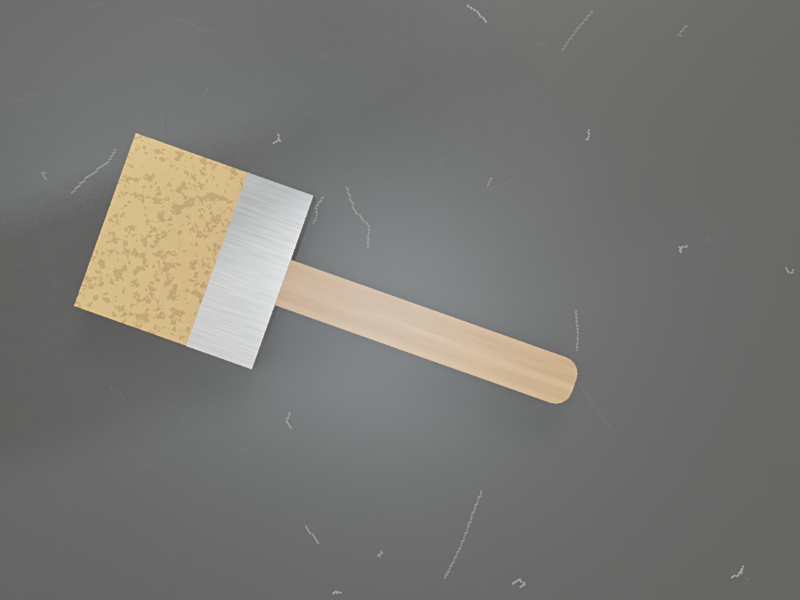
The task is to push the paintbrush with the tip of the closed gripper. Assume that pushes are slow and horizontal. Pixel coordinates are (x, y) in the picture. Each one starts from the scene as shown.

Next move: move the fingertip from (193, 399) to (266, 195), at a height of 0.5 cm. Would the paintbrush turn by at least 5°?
Yes.

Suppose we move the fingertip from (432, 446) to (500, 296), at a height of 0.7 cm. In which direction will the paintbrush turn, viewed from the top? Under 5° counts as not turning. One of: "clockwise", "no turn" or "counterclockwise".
counterclockwise

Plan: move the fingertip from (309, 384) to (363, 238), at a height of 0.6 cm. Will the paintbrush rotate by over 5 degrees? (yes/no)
yes

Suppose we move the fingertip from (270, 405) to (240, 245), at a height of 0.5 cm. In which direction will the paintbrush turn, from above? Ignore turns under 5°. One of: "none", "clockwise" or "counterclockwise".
clockwise

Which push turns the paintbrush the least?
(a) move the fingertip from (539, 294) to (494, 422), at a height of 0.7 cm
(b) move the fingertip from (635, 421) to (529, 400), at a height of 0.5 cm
(b)

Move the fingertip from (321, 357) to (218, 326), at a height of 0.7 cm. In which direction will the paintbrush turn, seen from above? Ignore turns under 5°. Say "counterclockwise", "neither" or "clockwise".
clockwise

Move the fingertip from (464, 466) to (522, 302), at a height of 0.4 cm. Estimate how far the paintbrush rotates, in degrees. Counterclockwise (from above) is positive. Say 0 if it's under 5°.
18

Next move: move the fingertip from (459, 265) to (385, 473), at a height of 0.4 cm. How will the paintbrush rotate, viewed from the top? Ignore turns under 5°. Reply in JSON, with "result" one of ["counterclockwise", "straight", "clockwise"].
{"result": "clockwise"}

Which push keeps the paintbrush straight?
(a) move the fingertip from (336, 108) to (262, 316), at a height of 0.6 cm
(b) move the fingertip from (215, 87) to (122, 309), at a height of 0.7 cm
(a)
